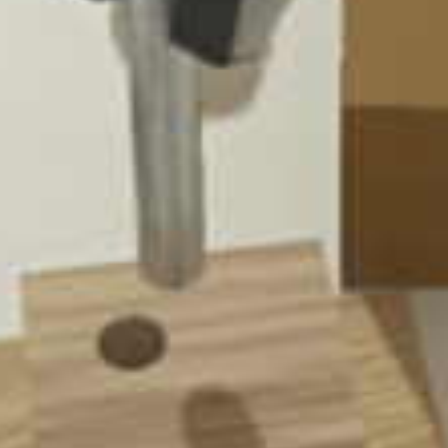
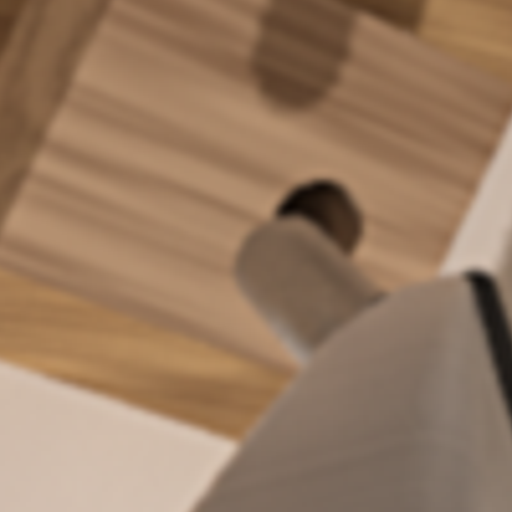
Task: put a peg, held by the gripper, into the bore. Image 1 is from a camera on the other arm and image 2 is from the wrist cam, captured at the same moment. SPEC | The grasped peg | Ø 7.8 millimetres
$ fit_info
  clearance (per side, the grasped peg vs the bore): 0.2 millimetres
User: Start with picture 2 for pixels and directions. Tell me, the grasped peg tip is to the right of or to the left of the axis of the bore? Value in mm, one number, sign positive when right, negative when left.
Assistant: -5.8

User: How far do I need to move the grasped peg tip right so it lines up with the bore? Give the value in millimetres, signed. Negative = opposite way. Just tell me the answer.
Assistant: 5.8

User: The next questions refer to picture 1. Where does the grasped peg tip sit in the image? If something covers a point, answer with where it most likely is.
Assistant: (172, 272)

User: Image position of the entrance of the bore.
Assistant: (131, 342)

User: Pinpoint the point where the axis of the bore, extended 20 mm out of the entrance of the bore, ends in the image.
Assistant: (125, 216)

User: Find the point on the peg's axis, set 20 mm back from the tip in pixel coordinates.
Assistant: (166, 138)

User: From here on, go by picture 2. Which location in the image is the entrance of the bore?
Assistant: (317, 227)

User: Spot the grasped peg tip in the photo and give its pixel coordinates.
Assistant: (278, 260)

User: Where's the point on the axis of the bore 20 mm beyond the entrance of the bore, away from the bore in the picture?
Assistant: (406, 301)

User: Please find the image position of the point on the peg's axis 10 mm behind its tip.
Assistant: (319, 303)

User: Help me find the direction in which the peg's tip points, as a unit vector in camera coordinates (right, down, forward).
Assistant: [-0.38, -0.21, 0.90]

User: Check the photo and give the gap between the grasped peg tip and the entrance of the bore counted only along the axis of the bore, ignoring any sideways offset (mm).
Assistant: 7.7

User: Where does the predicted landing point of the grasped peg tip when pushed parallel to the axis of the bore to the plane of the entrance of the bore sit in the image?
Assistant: (250, 233)

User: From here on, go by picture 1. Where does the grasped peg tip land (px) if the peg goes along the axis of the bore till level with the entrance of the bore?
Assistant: (174, 319)

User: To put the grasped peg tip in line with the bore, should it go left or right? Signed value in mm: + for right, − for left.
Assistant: -5.0

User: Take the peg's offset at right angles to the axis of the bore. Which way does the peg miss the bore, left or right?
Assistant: right
